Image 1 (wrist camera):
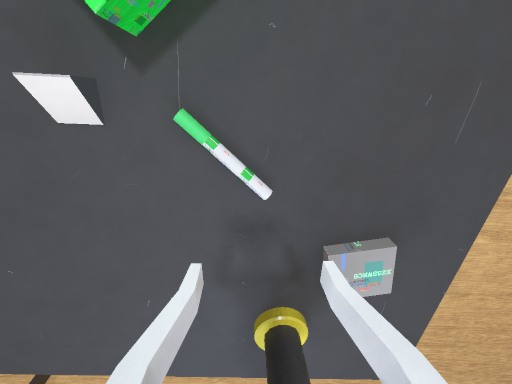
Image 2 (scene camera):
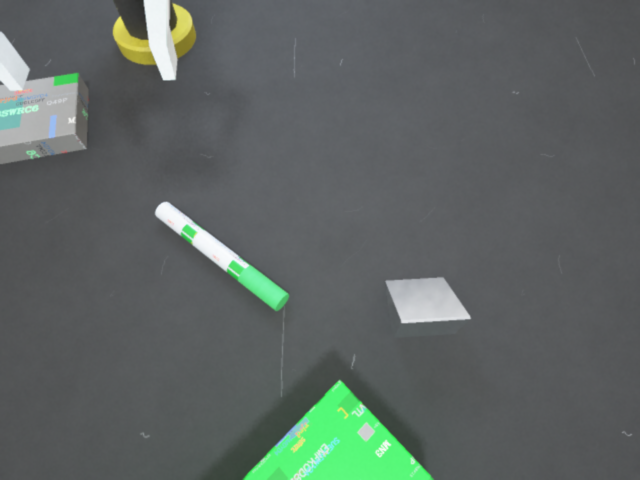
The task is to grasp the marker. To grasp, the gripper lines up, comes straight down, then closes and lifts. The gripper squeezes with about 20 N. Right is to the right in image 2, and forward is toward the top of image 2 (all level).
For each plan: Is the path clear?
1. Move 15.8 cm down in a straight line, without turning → Yes.
